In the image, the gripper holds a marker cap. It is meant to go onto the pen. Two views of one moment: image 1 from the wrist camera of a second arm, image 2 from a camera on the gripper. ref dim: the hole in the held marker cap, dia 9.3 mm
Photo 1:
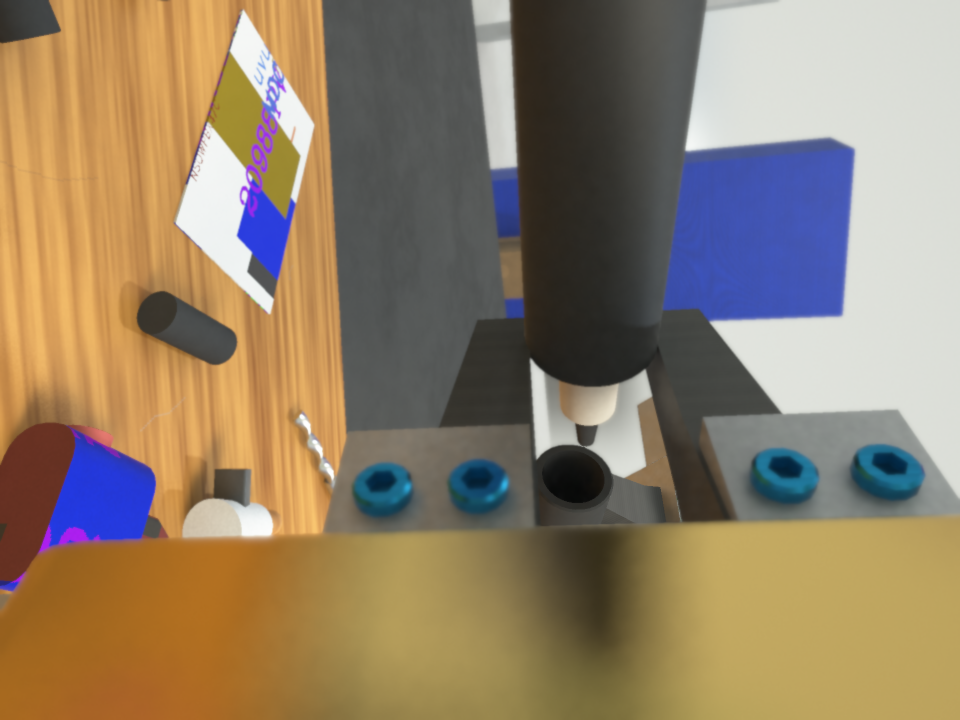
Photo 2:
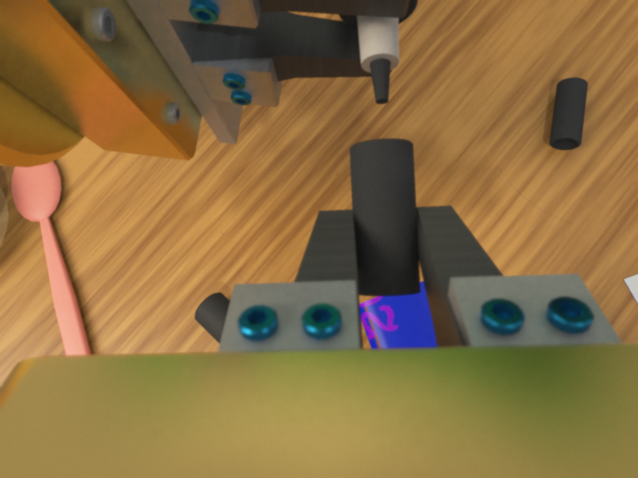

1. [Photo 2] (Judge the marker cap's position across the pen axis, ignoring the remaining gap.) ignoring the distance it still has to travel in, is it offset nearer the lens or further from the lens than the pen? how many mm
further from the lens, 1.6 mm

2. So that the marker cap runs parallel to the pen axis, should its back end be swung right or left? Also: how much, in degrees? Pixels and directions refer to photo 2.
0 degrees

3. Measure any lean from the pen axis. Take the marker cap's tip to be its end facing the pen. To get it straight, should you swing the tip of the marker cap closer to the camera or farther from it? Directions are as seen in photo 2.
farther

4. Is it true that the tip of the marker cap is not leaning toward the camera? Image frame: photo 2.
No
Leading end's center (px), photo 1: (573, 476)
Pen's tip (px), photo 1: (585, 439)
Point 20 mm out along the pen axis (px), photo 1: (582, 515)
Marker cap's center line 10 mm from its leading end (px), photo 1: (563, 511)
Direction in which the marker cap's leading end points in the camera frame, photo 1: [0.05, -0.69, -0.73]
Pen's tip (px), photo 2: (382, 101)
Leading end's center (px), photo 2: (380, 145)
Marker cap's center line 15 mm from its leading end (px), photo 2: (384, 223)
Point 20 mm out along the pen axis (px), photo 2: (387, 204)
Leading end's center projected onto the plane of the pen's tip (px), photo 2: (378, 105)
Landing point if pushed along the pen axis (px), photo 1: (574, 442)
